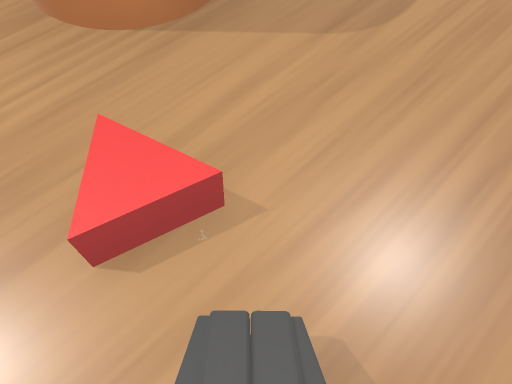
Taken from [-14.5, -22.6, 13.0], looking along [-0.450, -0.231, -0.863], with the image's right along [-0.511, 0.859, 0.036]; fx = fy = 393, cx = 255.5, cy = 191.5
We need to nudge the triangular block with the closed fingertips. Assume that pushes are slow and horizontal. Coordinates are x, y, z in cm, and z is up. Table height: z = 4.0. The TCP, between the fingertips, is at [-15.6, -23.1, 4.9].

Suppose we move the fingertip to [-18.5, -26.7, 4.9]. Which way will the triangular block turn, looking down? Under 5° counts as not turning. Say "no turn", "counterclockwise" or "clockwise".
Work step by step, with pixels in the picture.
The push goes from [249, 351] to [182, 164].
In the picture, it goes mostly up.
The center of mass is at [138, 189].
The push's line passes right of the center of mass.
Pushing up, right of the center of mass, turns it counterclockwise.
Answer: counterclockwise

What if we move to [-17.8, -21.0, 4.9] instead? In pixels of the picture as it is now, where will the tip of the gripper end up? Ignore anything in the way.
[390, 310]

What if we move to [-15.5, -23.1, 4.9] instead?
[246, 356]

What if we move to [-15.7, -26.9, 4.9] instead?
[99, 250]

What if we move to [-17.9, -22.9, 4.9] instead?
[309, 260]

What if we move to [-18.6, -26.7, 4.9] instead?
[186, 160]
